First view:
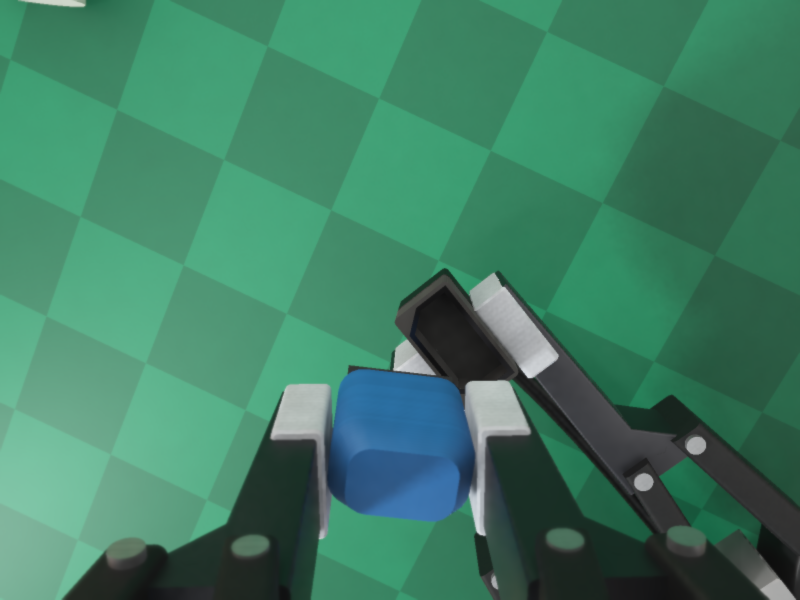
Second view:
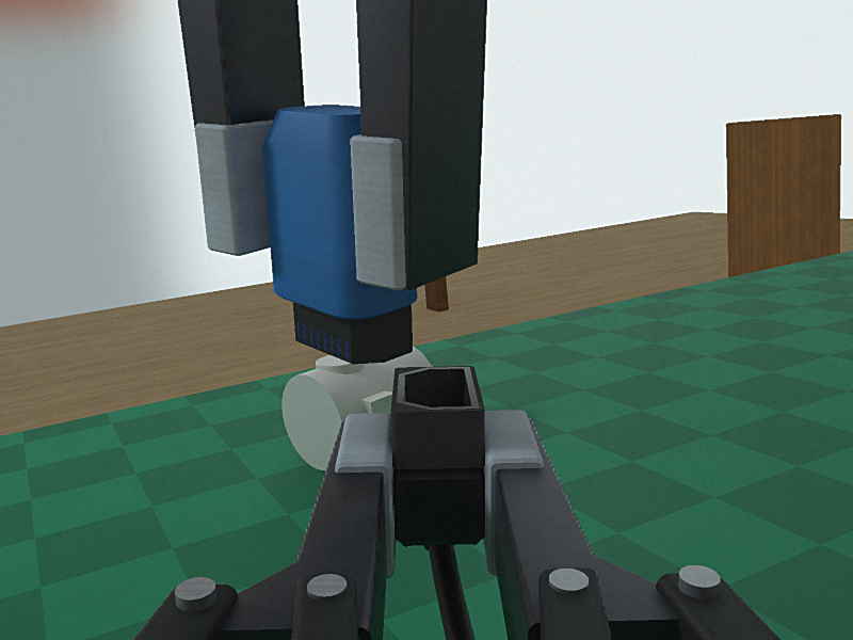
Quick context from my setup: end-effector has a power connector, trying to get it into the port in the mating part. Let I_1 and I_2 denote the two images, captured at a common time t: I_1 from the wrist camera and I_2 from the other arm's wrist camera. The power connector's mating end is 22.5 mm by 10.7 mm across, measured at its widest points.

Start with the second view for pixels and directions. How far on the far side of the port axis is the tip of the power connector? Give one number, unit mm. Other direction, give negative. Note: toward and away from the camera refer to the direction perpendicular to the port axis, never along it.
1.9
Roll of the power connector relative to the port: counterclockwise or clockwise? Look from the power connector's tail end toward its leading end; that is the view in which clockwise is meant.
counterclockwise
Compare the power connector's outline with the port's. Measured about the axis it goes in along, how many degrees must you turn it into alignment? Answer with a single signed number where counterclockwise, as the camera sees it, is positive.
-44 degrees
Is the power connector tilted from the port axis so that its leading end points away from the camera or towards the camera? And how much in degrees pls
away, 7°
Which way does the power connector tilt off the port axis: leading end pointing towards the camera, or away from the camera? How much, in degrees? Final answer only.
away, 7°
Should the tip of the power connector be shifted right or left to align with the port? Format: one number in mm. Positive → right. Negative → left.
15.5
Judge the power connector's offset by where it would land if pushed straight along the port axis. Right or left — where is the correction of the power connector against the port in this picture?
Right
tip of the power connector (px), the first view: (397, 393)
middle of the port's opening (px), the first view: (456, 347)
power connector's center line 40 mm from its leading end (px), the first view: (401, 484)
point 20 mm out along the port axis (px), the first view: (458, 370)
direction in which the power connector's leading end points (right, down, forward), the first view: [-0.02, -0.27, 0.96]
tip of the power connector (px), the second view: (346, 344)
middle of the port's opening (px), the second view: (435, 386)
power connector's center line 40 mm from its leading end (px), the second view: (334, 111)
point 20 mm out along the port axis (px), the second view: (433, 275)
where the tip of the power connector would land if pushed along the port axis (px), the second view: (348, 386)
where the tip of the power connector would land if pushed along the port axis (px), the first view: (399, 383)
